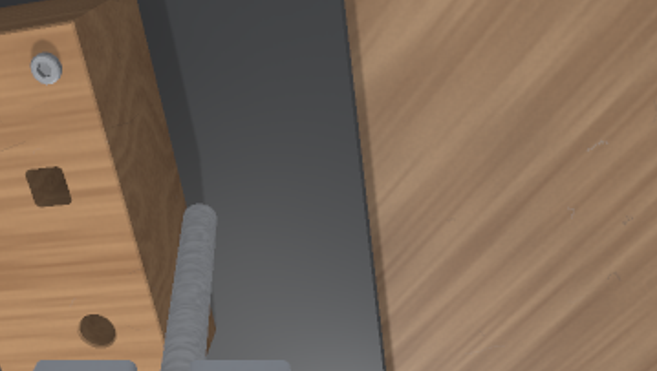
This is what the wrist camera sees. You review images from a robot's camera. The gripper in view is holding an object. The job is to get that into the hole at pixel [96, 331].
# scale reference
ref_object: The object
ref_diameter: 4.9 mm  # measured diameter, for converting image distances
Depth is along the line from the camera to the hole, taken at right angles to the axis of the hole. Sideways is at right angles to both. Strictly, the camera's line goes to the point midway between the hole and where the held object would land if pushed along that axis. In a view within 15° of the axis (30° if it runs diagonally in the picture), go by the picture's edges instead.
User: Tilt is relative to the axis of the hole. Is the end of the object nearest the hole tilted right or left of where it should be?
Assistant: left

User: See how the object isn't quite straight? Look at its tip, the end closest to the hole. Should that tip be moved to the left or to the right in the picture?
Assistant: Right

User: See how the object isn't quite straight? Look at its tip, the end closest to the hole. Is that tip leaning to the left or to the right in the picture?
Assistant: Left

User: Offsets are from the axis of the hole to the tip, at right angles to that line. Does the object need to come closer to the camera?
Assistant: No.

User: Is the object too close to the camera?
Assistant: Yes.

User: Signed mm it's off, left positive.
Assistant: -5 mm

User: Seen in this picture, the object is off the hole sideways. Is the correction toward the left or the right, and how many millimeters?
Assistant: Toward the left, 5 mm

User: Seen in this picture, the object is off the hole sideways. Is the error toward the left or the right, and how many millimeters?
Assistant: Toward the right, 5 mm
